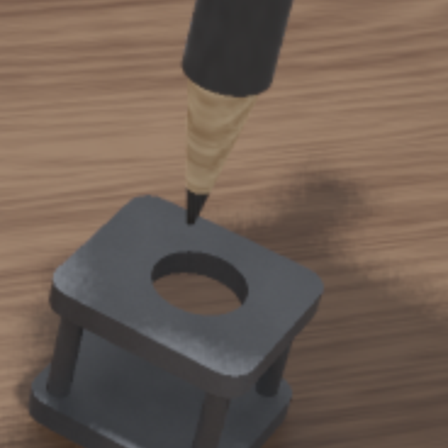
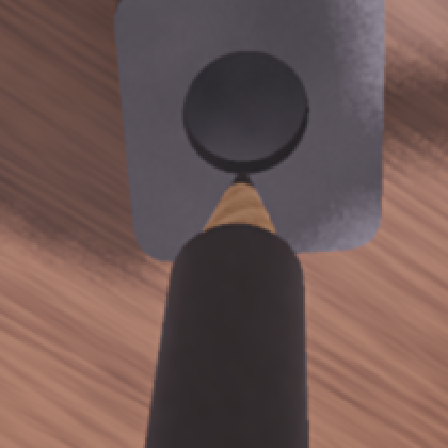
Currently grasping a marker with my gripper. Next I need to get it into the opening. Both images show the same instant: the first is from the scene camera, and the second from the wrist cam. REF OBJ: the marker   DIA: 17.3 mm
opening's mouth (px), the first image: (199, 282)
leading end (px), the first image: (190, 222)
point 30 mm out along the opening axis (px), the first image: (229, 162)
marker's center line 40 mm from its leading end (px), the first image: (232, 49)
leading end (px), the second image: (242, 176)
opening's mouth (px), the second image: (245, 114)
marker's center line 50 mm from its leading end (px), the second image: (232, 343)
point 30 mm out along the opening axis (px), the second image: (250, 189)
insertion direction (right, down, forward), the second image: [0.05, -0.58, 0.82]
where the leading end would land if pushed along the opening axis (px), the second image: (241, 147)
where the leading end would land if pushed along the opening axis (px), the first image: (179, 269)
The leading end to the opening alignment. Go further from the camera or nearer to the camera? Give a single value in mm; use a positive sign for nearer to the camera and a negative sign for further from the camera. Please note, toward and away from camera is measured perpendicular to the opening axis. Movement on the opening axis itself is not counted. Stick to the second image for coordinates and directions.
+5
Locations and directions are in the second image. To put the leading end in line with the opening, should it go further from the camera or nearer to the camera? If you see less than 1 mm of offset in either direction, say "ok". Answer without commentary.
nearer
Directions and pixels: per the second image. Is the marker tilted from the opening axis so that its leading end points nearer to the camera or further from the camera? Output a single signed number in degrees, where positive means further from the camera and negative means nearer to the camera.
-1
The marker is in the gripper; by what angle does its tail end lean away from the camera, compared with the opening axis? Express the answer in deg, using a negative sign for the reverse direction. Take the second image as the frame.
+1
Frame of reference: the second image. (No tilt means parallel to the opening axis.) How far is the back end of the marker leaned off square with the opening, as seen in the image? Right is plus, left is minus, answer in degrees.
-3°
